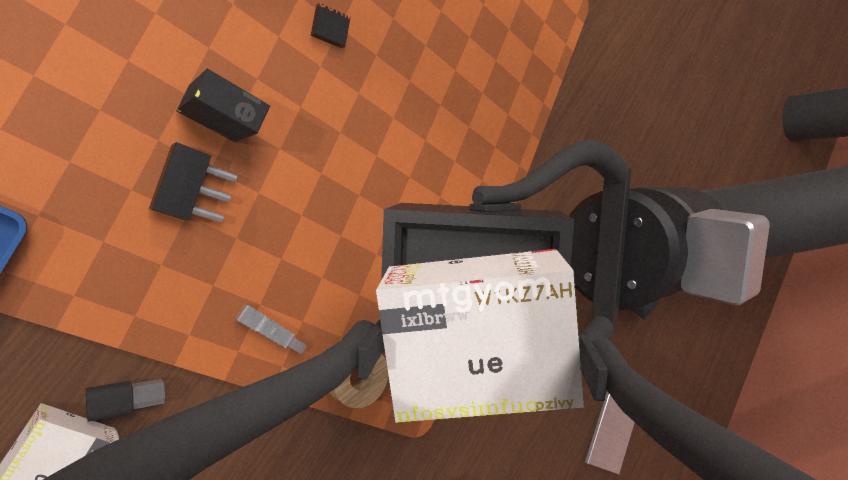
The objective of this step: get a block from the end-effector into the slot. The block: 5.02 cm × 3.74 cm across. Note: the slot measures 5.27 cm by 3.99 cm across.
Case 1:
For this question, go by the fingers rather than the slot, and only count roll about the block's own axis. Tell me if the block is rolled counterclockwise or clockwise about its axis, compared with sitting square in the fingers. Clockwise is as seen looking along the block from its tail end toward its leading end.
counterclockwise
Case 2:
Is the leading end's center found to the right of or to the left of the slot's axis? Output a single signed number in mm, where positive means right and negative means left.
2
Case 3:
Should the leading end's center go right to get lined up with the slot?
no
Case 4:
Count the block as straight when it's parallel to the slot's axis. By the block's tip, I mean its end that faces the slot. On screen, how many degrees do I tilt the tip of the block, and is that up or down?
4°, down
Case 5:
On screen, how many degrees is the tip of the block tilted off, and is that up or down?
4°, up
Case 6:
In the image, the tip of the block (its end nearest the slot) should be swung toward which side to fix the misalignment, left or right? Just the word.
right
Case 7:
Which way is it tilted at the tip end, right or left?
left
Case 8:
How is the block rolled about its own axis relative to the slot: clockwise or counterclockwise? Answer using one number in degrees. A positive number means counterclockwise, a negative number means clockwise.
9
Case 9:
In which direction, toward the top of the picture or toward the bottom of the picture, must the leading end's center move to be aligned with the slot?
up
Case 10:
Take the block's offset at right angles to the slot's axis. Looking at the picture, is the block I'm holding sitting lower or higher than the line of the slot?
lower
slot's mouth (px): (472, 288)
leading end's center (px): (477, 316)
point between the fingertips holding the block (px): (480, 340)
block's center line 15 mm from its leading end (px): (479, 334)
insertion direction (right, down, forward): [0.12, -0.13, 0.98]
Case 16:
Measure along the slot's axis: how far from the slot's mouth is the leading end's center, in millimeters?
Can't tell exactly from nearly end-on: probably 14 to 34 mm. A side view would help.
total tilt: 5°
